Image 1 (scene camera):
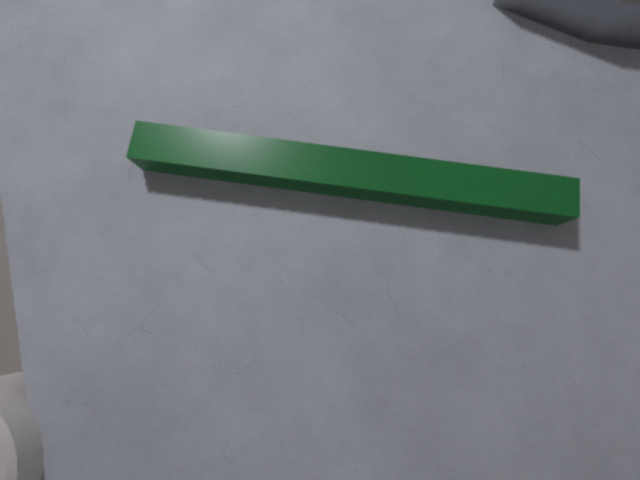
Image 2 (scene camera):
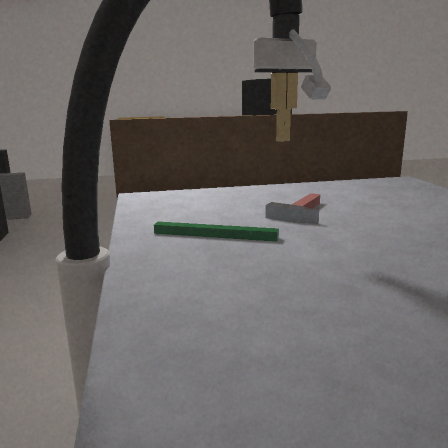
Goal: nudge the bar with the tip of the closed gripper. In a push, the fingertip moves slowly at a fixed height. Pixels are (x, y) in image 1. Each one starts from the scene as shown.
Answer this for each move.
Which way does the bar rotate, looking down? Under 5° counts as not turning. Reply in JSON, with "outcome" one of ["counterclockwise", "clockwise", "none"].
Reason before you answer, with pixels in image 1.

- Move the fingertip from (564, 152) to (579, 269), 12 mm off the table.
Center of mass: (349, 174)
Looking along the push, its line passes 130 mm left of the center of mass.
Pushing on the left turns it clockwise.
Answer: {"outcome": "clockwise"}

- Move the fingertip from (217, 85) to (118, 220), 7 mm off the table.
Center of mass: (349, 174)
Looking along the push, its line passes 105 mm right of the center of mass.
Pushing on the right turns it counterclockwise.
Answer: {"outcome": "counterclockwise"}
